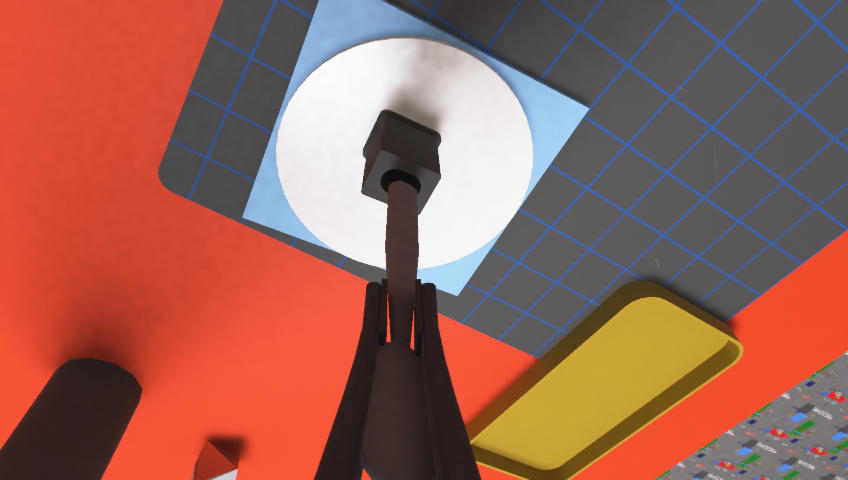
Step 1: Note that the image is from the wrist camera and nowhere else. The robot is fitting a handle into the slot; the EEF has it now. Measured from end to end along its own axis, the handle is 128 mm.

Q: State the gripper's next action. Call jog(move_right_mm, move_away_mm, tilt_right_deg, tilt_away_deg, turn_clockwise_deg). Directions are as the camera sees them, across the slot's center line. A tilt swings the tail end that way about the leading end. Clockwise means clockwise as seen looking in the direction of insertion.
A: jog(-0.9, 2.1, 0, 0, 0)
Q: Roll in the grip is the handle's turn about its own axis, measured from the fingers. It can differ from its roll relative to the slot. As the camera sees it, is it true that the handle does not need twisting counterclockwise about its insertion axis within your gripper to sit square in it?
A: No
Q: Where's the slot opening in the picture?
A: (400, 184)
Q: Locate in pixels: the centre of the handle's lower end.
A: (403, 186)
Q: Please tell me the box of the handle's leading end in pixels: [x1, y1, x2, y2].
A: [394, 180, 411, 192]
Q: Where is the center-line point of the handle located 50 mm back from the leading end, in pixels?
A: (401, 262)
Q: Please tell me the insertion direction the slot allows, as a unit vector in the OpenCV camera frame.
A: [-0.02, -0.58, 0.81]
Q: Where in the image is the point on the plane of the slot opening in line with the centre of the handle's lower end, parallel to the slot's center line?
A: (403, 180)
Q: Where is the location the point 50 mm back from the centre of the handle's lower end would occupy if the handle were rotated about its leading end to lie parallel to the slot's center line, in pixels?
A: (401, 262)
